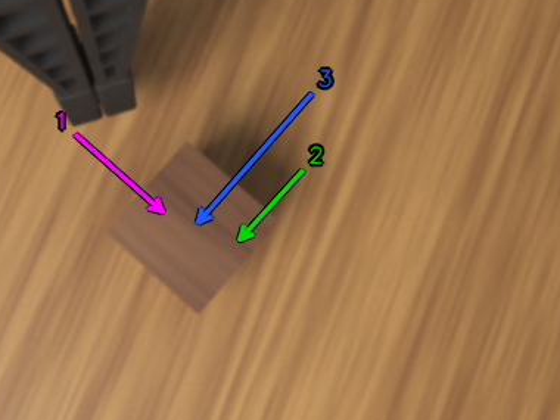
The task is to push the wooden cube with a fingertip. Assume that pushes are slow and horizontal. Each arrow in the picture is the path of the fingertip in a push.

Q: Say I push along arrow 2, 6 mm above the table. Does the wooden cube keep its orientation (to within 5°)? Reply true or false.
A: false
